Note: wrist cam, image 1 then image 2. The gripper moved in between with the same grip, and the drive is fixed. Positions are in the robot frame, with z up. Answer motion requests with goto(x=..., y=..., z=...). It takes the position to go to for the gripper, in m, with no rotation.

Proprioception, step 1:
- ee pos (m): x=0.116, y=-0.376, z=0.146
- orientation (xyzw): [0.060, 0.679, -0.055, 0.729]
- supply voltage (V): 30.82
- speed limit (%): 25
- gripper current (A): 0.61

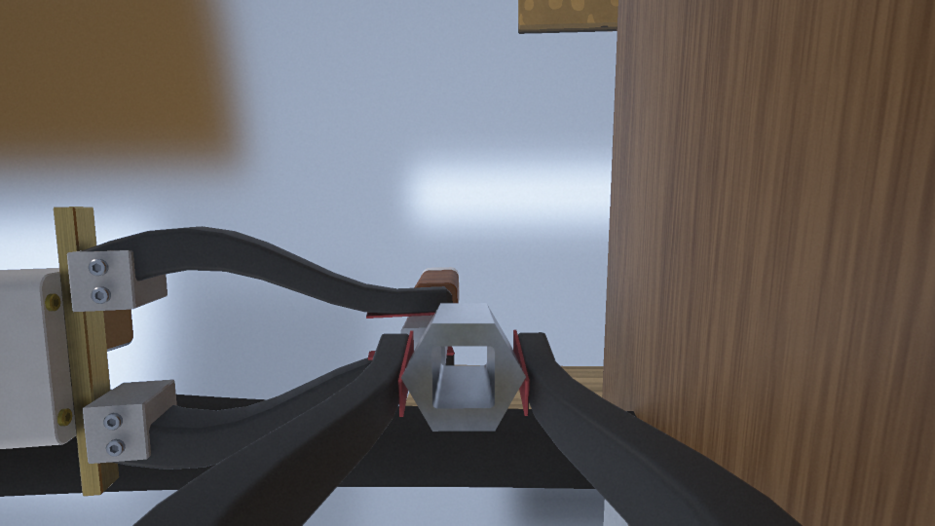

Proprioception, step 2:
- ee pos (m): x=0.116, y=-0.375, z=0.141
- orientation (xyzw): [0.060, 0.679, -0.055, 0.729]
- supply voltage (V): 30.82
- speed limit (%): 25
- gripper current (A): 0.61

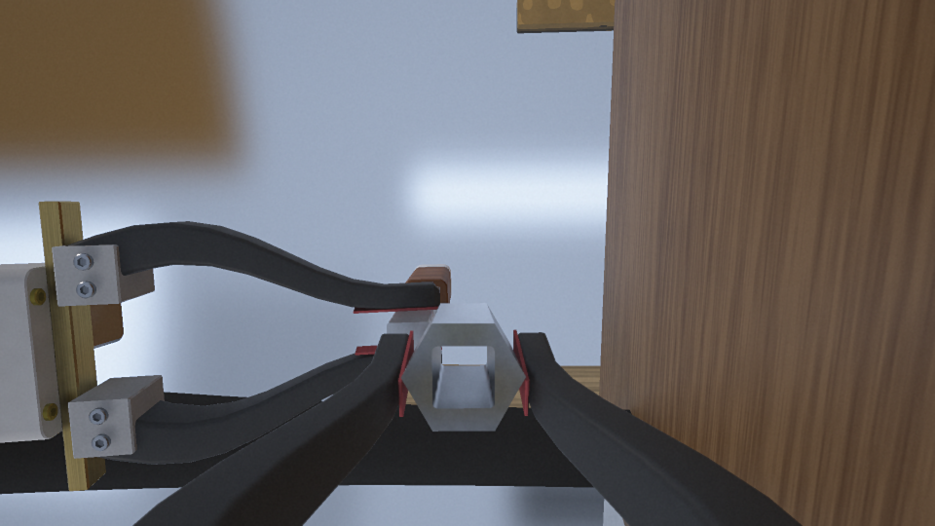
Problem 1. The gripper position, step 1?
x=0.116, y=-0.376, z=0.146
